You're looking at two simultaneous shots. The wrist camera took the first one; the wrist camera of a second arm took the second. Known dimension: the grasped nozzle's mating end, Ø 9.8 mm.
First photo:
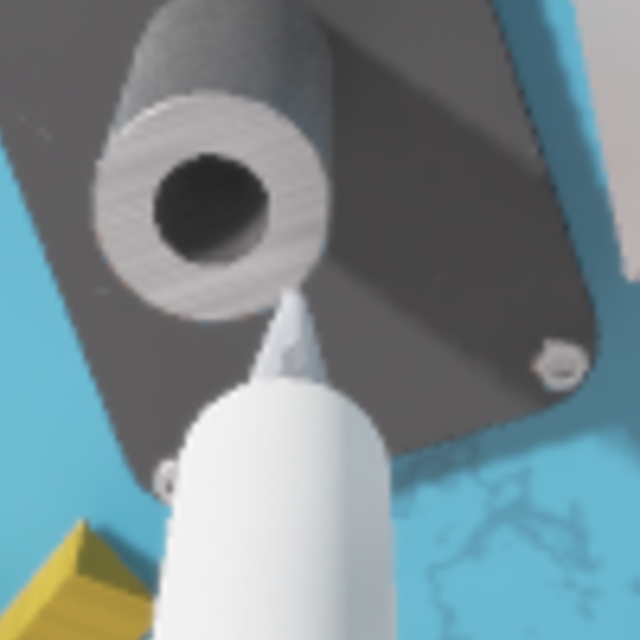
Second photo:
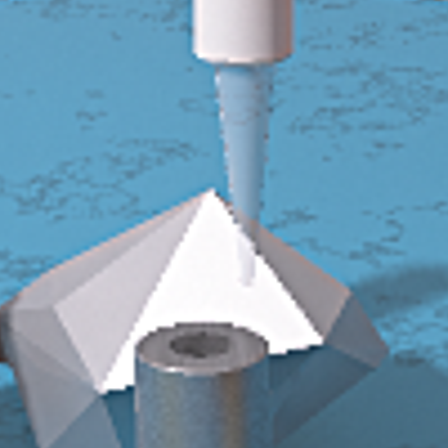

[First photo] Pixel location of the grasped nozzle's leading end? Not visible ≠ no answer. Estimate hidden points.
[293, 300]
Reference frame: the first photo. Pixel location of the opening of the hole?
[211, 210]
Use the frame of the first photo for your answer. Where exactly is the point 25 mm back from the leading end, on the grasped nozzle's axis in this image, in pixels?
[288, 406]
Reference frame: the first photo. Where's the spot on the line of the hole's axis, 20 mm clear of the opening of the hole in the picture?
[199, 282]
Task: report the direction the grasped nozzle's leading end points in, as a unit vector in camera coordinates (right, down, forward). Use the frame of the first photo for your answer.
[0.02, -0.27, 0.96]
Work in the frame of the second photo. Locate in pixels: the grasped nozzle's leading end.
[247, 285]
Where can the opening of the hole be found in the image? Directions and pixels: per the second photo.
[201, 344]
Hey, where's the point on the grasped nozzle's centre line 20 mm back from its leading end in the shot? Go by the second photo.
[245, 166]
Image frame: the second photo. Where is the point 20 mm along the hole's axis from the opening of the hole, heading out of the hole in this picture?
[199, 226]
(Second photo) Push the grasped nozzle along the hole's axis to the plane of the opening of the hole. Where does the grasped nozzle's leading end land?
[248, 331]
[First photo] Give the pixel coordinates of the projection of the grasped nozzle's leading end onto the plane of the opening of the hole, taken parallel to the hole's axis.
[295, 271]
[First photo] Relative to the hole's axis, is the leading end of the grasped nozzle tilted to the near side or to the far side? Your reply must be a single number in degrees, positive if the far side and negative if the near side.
0.0
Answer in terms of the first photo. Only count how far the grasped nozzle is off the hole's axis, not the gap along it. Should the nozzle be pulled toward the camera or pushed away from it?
pulled
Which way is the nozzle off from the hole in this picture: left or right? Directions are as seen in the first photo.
right
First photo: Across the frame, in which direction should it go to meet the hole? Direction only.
left
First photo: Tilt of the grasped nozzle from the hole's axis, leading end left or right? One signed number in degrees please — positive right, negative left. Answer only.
0.0
